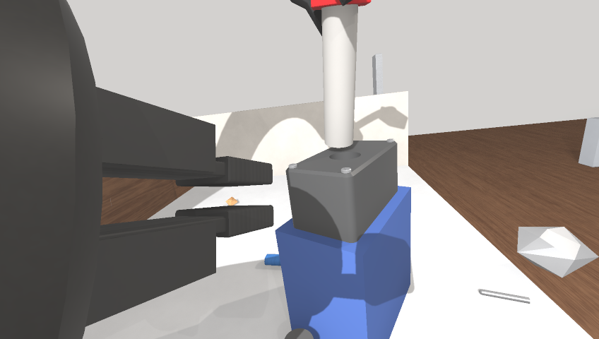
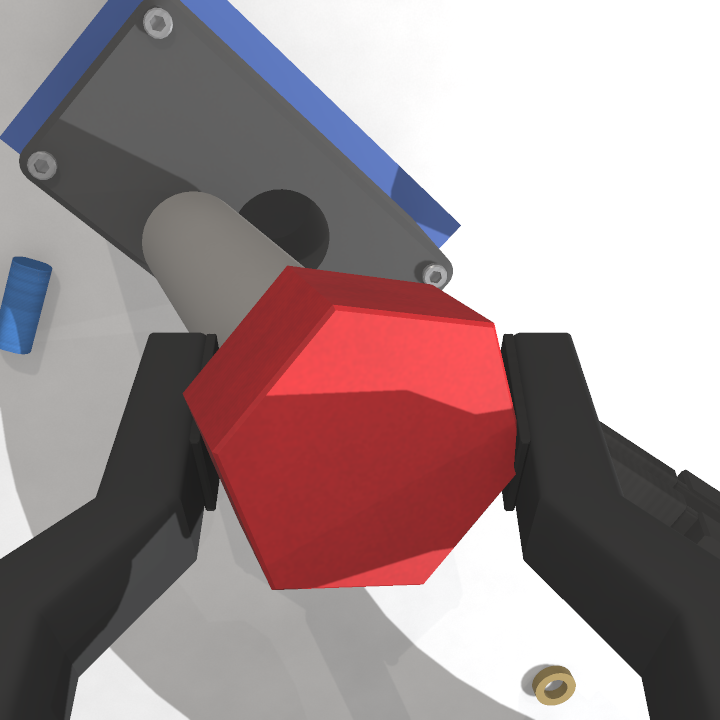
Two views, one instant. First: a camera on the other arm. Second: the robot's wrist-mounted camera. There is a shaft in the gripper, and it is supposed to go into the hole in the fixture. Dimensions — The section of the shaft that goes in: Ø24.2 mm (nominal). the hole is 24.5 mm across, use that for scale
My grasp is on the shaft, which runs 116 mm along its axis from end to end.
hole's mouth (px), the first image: (344, 155)
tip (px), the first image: (338, 142)
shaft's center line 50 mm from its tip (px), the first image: (339, 81)
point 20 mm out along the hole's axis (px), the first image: (343, 130)
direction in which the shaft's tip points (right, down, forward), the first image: [0.07, 0.87, 0.48]
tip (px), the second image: (193, 242)
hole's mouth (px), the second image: (280, 237)
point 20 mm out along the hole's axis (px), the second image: (287, 260)
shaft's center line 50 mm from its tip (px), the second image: (247, 303)
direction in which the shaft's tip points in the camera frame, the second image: [-0.37, -0.35, 0.86]
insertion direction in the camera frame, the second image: [-0.15, -0.39, 0.91]
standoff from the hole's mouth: 7 mm
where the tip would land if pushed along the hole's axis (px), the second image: (194, 234)
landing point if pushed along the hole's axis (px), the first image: (339, 150)
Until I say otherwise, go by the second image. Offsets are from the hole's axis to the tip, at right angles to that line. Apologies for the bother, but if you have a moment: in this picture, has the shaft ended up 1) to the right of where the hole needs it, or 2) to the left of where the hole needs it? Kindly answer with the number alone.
2
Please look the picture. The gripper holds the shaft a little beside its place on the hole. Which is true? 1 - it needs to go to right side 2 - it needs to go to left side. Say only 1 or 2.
1
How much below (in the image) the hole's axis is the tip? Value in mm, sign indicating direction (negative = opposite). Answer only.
-2
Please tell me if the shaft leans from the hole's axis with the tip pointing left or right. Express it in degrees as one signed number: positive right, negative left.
-13
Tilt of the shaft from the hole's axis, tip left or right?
left
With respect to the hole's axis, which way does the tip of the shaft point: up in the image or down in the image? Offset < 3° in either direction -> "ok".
ok
